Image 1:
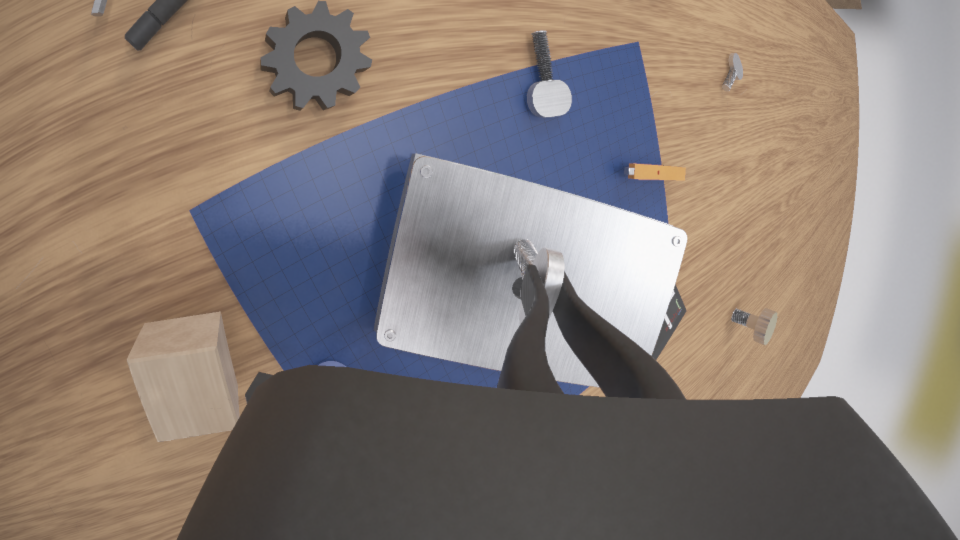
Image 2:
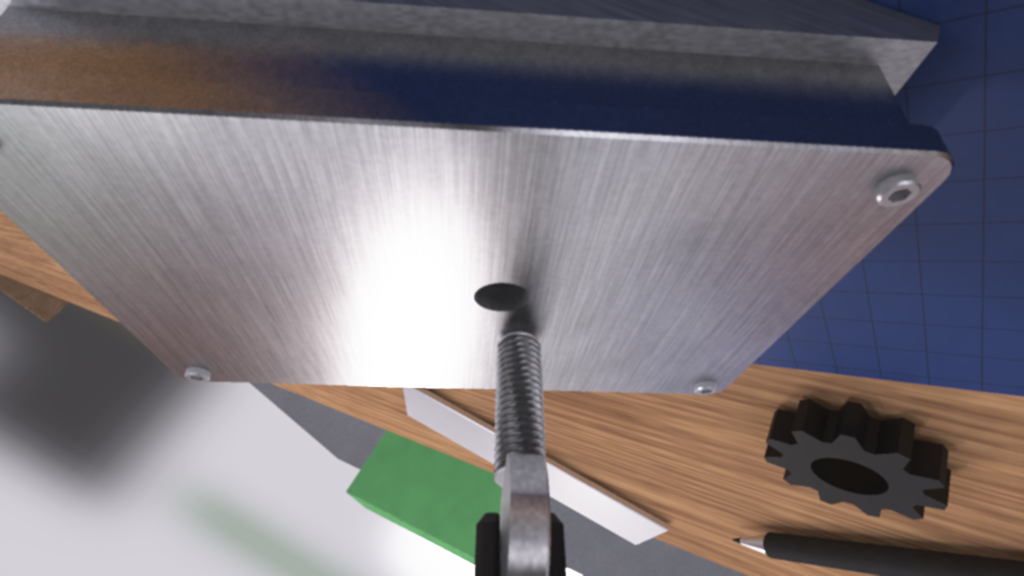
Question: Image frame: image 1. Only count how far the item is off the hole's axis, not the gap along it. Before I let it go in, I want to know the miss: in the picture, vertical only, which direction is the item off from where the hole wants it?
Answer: Up

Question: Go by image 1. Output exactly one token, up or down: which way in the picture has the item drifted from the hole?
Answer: up

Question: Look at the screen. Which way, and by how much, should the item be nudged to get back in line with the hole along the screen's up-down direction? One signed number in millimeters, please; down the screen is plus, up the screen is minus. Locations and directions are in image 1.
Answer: +15.0 mm

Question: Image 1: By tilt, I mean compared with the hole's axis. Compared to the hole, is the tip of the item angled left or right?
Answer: Right.

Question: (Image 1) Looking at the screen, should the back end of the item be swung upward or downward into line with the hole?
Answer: upward

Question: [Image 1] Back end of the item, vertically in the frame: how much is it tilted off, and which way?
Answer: 14°, down

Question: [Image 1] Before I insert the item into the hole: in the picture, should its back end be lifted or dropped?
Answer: Lifted
